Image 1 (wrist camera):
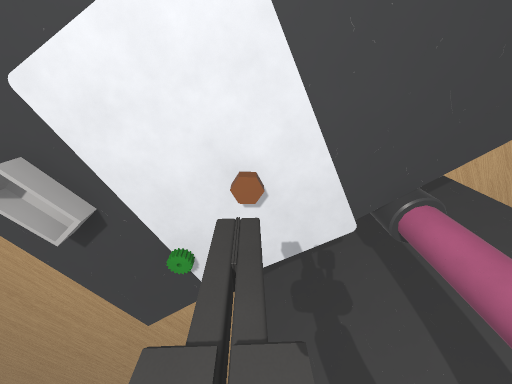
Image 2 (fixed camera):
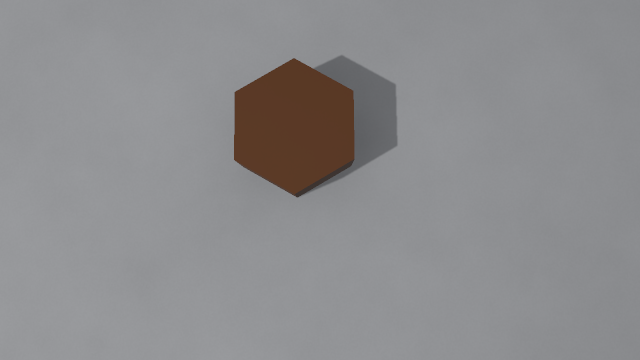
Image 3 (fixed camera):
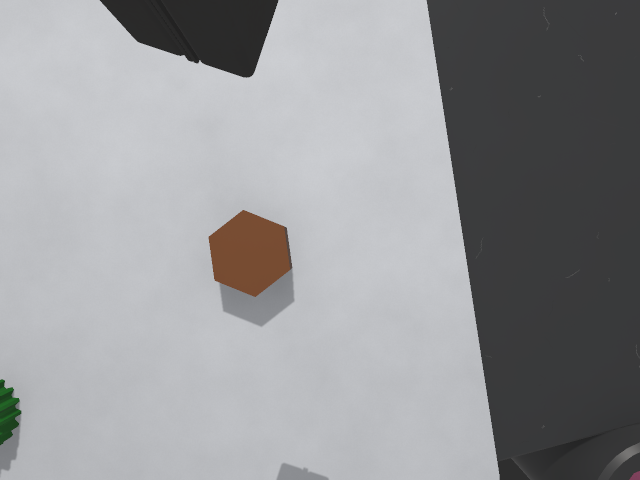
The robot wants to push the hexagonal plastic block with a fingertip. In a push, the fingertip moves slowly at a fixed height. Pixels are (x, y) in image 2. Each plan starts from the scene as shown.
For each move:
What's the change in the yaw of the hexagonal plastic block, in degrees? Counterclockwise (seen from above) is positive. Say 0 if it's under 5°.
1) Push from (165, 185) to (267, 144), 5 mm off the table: 0
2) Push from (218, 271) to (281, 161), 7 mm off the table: 0
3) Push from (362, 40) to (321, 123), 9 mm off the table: -27
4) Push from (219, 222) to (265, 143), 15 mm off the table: -23
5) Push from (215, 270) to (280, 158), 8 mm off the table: 0
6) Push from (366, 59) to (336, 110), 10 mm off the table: -24
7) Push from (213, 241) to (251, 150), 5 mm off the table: -29
